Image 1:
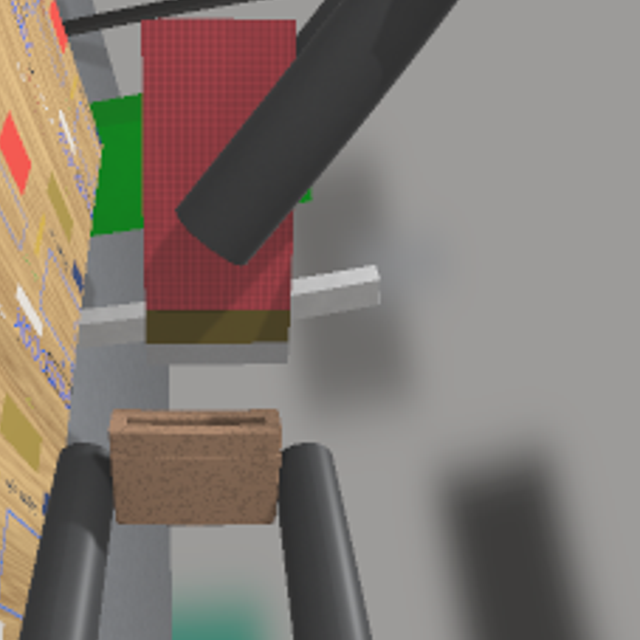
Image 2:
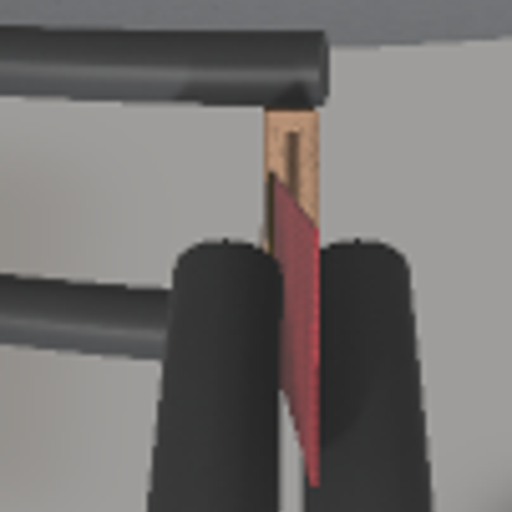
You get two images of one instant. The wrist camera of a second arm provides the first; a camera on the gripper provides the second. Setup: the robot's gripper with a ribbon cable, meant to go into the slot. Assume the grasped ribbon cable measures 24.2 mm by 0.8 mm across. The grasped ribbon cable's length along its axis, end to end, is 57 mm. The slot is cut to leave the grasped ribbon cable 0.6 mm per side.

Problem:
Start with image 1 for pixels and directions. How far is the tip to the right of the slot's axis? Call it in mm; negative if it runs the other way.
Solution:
+3.8

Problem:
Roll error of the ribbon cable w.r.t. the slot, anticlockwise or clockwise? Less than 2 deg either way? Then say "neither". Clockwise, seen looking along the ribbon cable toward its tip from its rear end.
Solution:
neither

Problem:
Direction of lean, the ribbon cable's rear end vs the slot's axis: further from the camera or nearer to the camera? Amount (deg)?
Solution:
further, 3 deg

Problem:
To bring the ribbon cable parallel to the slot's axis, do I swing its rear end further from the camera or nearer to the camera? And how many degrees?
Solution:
nearer, 3 deg

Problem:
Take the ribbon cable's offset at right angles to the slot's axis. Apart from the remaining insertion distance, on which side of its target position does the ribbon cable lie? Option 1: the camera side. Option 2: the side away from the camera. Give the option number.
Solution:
1

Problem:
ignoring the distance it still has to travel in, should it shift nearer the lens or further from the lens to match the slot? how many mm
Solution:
further from the lens, 3.6 mm

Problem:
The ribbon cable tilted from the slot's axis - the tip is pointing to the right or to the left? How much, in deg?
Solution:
0 deg
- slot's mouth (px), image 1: (195, 421)
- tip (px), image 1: (217, 363)
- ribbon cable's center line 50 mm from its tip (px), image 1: (219, 66)
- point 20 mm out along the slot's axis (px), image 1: (195, 326)
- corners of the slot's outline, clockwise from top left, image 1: (127, 417), (263, 417), (264, 423), (126, 423)
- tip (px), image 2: (269, 255)
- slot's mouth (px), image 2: (292, 214)
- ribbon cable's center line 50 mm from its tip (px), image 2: (306, 341)
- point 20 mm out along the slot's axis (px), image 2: (299, 234)
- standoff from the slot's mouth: 14.5 mm
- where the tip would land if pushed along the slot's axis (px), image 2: (267, 239)
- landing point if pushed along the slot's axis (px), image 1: (216, 432)

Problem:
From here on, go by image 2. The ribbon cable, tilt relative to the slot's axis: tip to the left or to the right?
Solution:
left

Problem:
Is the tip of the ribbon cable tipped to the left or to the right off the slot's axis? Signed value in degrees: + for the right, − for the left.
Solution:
-3
